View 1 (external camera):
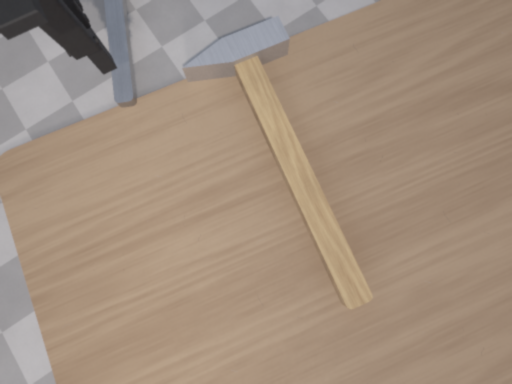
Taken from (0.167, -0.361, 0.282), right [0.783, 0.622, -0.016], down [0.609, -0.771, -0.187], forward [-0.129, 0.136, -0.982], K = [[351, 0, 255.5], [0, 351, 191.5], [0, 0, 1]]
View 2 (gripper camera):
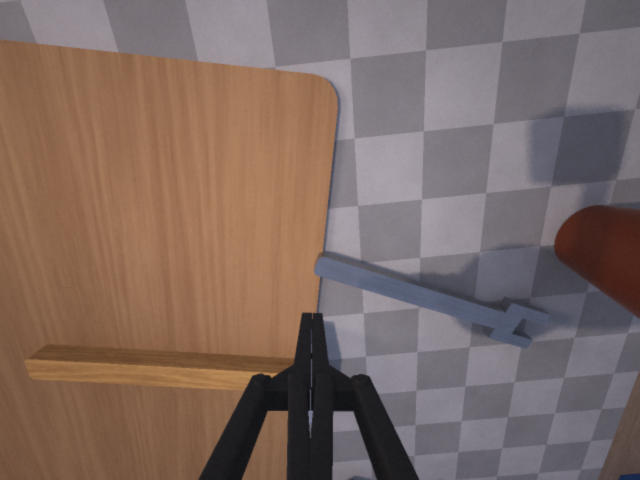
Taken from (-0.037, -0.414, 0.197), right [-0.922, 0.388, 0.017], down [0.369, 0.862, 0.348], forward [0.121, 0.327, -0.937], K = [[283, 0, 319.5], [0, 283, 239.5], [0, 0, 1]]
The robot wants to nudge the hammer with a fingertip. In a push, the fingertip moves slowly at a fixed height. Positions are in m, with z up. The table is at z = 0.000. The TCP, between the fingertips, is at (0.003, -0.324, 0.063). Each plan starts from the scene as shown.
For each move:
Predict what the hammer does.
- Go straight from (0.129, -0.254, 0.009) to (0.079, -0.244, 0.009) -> It slides, and turns clockwise by about 10° (seen from above).
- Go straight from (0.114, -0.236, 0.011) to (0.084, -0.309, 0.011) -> It slides, and turns clockwise by about 45° (seen from above).
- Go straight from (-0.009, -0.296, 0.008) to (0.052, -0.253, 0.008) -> It slides, and turns counterclockwise by about 20° (seen from above).
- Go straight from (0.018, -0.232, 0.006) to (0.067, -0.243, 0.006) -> It slides along with almost no turn.
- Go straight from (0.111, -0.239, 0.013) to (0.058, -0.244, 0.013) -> It slides, and turns clockwise by about 10° (seen from above).
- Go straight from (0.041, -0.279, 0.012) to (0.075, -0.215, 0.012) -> It slides along with almost no turn.
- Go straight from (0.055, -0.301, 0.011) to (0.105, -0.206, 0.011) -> It slides, and turns counterclockwise by about 65° (seen from above).
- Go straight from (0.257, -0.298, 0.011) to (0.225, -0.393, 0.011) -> It slides, and turns clockwise by about 10° (seen from above).
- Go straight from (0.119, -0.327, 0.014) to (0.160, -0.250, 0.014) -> It slides, and turns counterclockwise by about 30° (seen from above).
